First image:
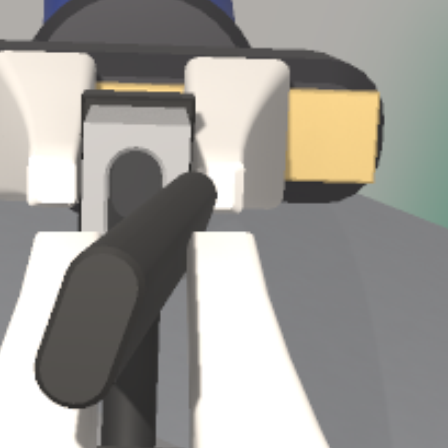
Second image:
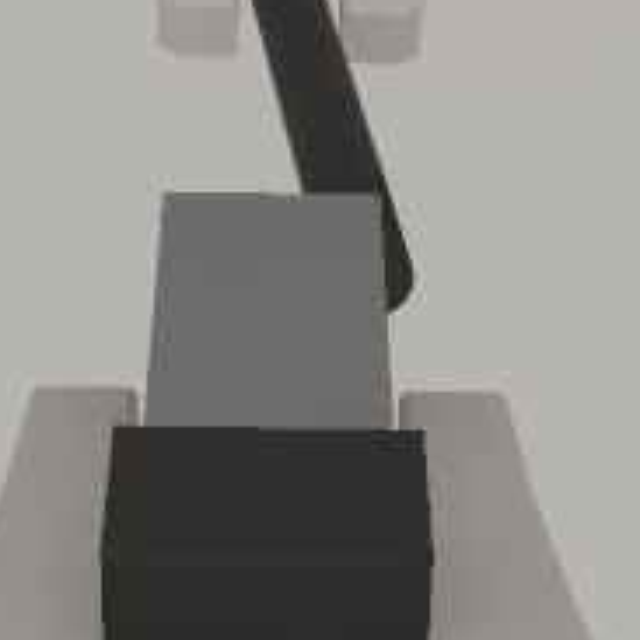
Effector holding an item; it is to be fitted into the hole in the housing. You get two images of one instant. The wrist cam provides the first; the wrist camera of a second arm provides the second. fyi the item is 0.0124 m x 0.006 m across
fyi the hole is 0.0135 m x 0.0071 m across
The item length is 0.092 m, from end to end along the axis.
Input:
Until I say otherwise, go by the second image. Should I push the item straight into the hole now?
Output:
Not yet. Tilt the item's rear end 6 deg right and 3 deg to the near side, pivoting on its leading end. Roll it 18 deg counterclockwise, as seen from its rear end. Shift the item 6.3 mm left. Then push it straight in.

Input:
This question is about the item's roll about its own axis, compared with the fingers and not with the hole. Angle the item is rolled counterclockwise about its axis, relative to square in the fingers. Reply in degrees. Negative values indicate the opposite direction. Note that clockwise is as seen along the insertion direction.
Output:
-20
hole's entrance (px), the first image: (134, 201)
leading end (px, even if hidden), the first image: (184, 219)
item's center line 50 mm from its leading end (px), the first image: (145, 264)
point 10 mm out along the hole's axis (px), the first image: (134, 212)
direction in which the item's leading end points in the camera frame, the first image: [0.12, -0.18, 0.98]
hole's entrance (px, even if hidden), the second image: (269, 331)
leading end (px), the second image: (360, 243)
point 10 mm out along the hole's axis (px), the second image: (270, 261)
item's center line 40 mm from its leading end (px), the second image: (302, 42)
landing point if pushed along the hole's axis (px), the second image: (364, 328)
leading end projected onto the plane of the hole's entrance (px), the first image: (182, 206)

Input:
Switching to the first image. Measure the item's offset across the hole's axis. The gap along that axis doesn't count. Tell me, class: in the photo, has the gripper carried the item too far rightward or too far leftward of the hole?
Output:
It has carried it too far rightward.
